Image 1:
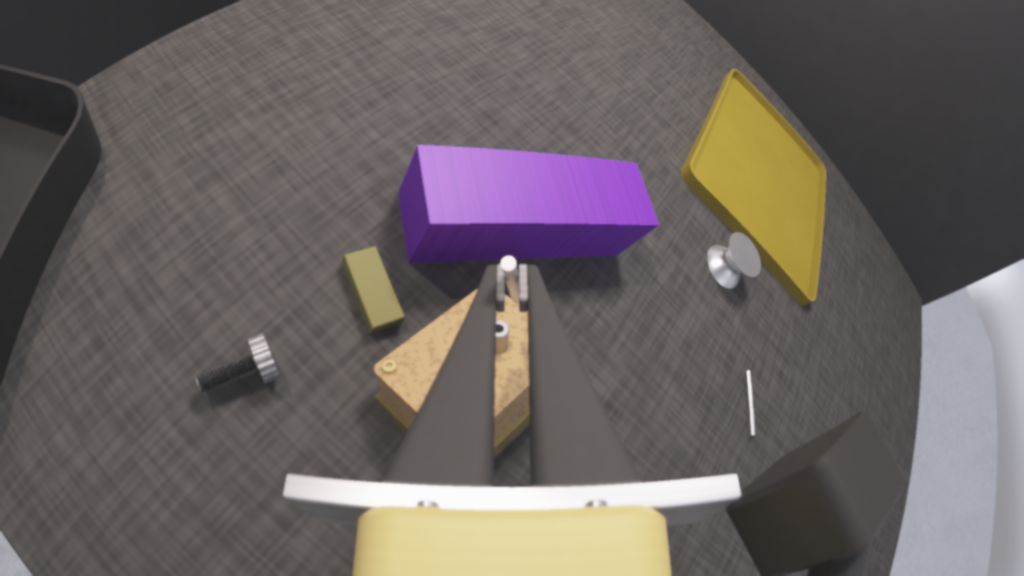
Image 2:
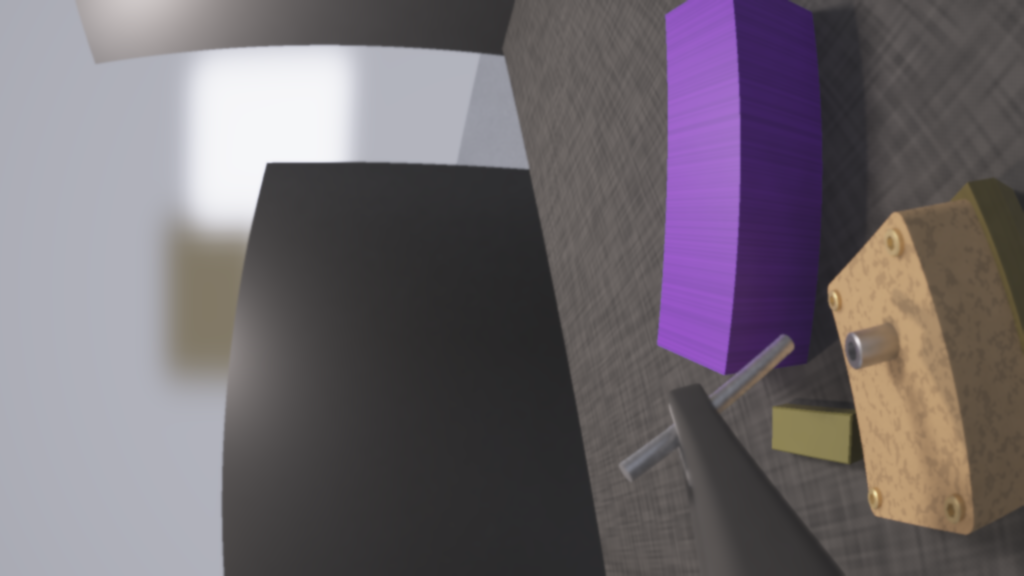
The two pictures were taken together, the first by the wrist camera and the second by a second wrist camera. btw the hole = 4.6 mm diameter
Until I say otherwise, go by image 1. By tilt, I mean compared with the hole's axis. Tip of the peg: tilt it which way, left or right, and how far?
5° to the left
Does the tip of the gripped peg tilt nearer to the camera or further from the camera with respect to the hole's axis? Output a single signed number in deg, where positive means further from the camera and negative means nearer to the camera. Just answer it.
31
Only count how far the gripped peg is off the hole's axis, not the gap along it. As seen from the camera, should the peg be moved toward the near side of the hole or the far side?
near
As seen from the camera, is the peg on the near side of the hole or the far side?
far
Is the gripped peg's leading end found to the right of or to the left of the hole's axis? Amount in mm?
6 mm right
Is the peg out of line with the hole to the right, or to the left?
right
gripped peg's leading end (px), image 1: (517, 298)
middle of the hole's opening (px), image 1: (498, 328)
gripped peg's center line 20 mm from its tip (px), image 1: (513, 284)
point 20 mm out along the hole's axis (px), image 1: (499, 293)
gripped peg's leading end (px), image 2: (786, 342)
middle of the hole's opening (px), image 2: (852, 351)
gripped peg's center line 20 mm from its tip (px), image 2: (723, 398)
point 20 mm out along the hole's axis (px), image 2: (773, 370)
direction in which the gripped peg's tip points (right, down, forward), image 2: [0.85, -0.48, 0.22]
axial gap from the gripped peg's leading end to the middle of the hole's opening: 17 mm
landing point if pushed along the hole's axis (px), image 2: (854, 326)
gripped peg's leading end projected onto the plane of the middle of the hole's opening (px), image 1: (514, 327)
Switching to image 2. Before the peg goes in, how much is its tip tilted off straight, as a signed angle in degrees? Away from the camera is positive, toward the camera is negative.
+21°
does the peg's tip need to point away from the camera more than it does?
no
